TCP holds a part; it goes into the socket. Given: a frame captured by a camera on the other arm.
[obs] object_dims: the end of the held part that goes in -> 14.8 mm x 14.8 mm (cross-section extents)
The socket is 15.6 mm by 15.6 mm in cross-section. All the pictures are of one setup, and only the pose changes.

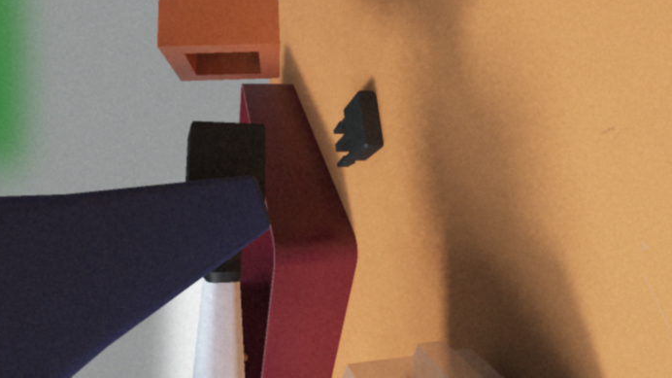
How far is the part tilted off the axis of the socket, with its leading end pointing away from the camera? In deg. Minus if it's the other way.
1
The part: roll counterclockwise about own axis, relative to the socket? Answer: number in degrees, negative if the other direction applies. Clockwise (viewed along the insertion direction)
-13
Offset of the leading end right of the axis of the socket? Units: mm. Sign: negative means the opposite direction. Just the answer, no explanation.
-0.2
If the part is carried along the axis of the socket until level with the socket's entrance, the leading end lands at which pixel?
[224, 61]
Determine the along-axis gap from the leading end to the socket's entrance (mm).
15.3 mm

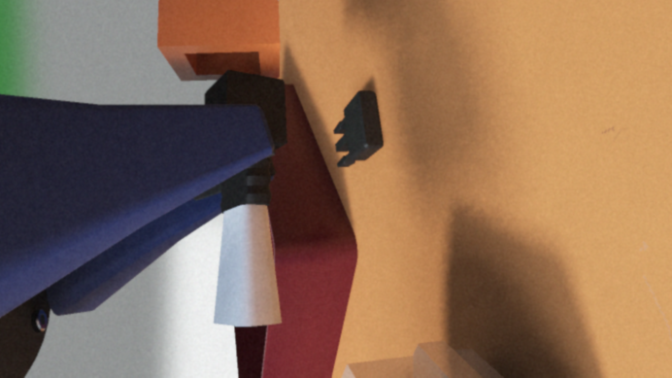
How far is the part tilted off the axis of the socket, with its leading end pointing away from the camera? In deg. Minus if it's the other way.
7
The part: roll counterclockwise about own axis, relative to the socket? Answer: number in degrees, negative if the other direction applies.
-28
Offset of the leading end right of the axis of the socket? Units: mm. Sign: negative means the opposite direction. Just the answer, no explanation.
4.2
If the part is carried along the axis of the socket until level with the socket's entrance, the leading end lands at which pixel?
[243, 76]
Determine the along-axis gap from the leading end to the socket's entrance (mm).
2.2 mm

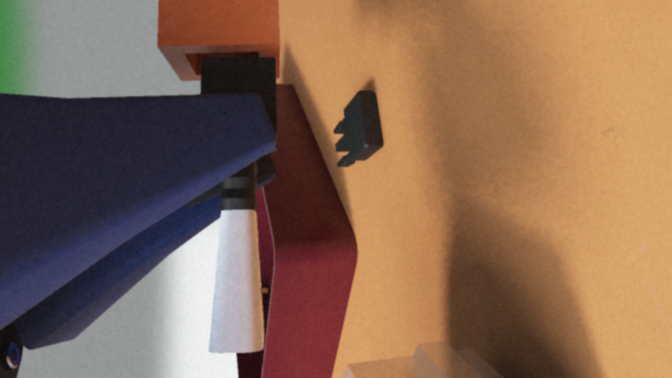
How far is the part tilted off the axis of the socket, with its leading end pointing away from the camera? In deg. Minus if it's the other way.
4
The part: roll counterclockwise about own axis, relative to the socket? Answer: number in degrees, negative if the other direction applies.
-1
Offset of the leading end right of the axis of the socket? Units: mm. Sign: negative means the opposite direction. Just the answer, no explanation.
3.4
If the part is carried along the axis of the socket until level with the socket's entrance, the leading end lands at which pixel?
[240, 57]
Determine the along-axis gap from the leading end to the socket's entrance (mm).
2.9 mm

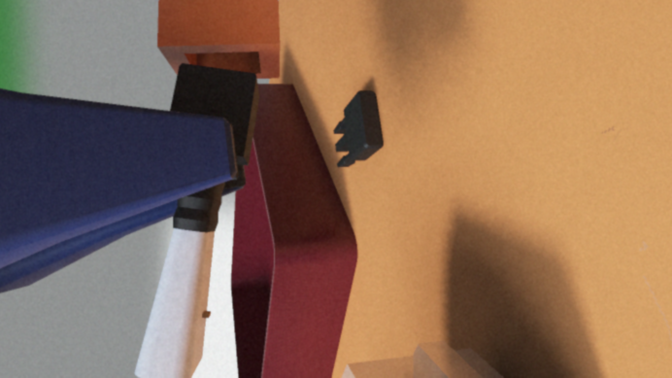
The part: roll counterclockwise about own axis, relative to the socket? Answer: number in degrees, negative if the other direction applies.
0
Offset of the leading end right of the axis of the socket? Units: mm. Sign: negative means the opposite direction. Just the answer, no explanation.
-0.6
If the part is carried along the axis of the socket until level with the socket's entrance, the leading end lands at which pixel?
[222, 50]
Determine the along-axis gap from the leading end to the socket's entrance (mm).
6.1 mm

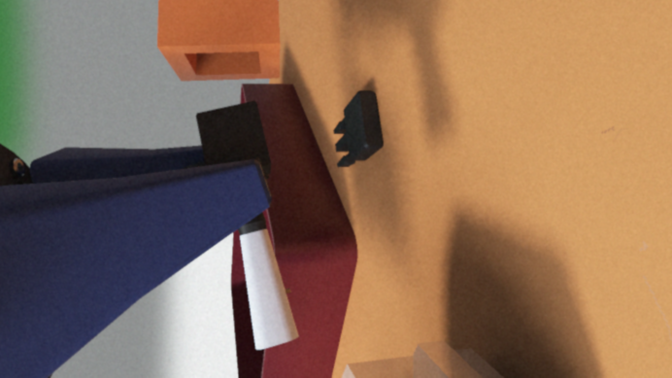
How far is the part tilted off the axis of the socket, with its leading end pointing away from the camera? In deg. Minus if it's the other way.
5
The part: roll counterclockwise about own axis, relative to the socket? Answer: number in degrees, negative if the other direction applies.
-2
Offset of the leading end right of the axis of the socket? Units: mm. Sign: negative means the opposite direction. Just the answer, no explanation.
0.5
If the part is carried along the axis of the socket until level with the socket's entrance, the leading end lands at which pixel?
[227, 84]
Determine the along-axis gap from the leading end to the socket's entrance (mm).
8.1 mm

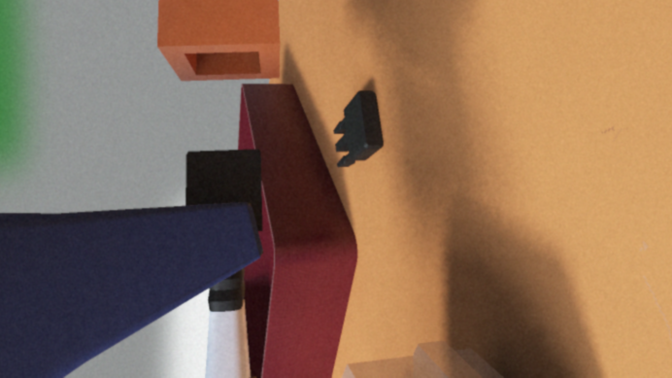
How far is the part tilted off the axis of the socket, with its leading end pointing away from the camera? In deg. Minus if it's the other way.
-1
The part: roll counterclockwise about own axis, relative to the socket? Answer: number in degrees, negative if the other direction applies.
-2
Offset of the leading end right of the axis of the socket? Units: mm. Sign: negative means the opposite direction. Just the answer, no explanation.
0.1
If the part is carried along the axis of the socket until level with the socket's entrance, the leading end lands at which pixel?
[225, 64]
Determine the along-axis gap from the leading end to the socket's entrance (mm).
20.4 mm

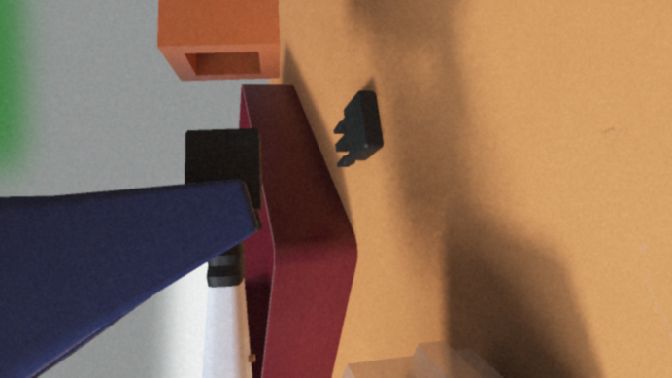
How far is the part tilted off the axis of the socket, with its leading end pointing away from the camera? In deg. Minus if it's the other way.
0
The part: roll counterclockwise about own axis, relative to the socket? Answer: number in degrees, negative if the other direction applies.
0
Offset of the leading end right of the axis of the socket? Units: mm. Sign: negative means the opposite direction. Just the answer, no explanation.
0.0
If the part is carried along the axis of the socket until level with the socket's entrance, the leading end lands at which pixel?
[225, 64]
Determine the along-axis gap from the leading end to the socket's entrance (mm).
16.2 mm

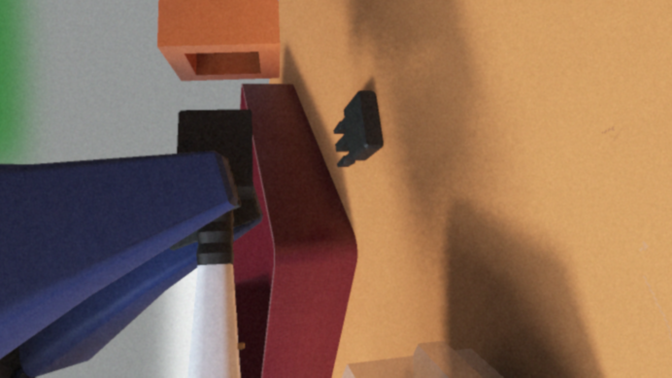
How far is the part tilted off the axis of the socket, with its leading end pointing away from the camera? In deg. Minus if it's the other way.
7
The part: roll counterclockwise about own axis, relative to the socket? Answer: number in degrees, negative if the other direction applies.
-3
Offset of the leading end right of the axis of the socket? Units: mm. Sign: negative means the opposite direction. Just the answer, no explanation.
-1.7
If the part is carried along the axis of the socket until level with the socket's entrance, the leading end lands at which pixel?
[217, 64]
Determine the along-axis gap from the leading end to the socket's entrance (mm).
12.9 mm
